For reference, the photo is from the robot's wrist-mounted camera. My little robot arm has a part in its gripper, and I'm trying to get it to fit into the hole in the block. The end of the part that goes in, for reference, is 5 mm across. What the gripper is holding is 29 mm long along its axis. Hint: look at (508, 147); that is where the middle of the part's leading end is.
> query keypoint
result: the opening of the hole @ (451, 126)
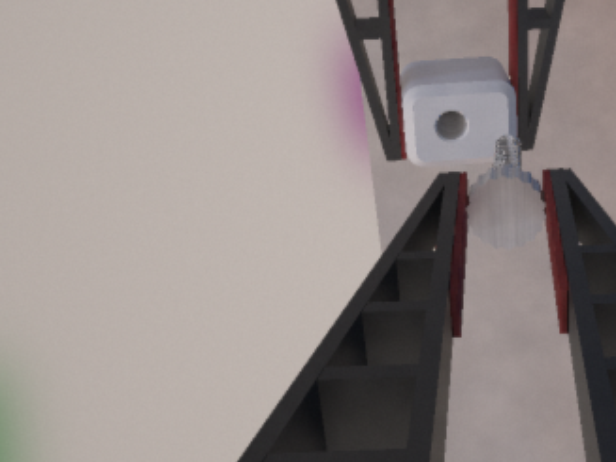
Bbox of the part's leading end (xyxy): [494, 134, 521, 159]
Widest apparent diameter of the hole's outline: 31 px
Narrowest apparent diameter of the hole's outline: 29 px
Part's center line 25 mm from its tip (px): (506, 203)
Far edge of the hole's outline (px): (456, 139)
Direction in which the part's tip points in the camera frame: [0.00, -0.40, 0.92]
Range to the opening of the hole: 18.3 cm
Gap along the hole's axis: 27.7 mm
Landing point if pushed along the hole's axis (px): (489, 99)
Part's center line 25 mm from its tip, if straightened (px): (530, 205)

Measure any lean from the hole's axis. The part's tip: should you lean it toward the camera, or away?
toward

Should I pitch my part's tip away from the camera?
No.

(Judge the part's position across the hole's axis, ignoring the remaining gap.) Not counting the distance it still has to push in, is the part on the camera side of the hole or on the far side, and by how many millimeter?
On the camera side, 3.2 mm.

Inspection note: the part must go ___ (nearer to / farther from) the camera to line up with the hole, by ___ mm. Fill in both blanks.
Farther from, 3.2 mm

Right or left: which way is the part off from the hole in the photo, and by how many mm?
Right, 9.2 mm

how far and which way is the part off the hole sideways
9.2 mm right

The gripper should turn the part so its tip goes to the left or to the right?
So the tip goes to the left.

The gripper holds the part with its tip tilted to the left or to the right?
The tip is tilted to the right.
